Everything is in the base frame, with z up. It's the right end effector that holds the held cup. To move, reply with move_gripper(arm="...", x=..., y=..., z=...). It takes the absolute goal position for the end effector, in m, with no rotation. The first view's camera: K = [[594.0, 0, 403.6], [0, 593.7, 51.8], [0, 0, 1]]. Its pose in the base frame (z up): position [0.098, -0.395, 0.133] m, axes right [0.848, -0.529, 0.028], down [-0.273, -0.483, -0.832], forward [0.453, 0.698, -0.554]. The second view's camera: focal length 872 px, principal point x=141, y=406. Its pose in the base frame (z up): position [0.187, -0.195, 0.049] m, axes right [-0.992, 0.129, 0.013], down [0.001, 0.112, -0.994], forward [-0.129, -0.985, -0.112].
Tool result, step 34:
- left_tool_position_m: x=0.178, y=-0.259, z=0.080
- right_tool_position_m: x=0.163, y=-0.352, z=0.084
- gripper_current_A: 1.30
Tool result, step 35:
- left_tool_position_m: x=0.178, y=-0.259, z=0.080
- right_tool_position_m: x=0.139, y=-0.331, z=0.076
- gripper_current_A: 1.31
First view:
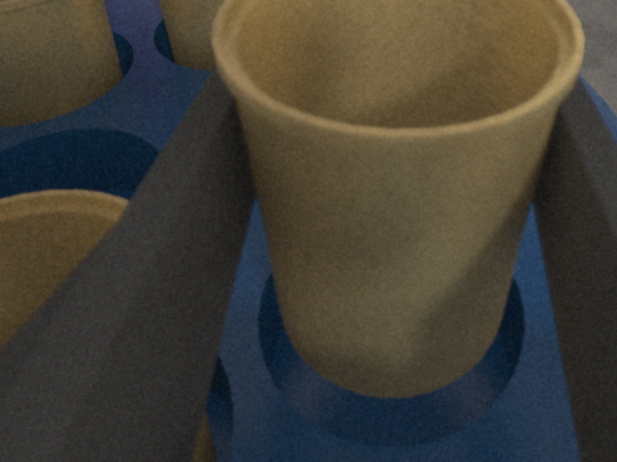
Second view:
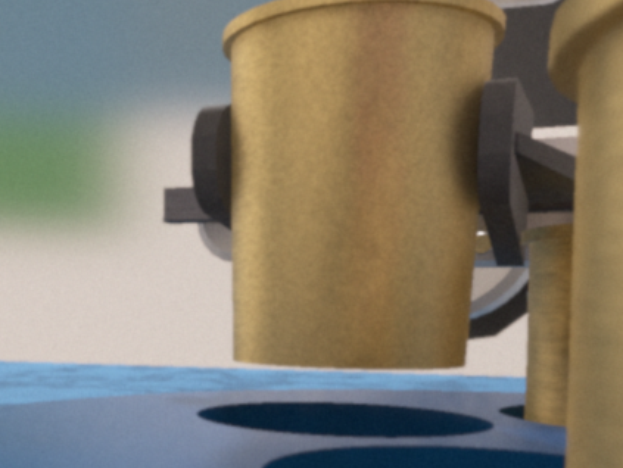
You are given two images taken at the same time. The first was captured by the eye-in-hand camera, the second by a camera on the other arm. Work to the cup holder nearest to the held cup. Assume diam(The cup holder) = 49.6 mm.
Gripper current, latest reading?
1.31 A

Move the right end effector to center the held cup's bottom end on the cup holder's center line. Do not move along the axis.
move_gripper(arm="right", x=0.140, y=-0.329, z=0.076)
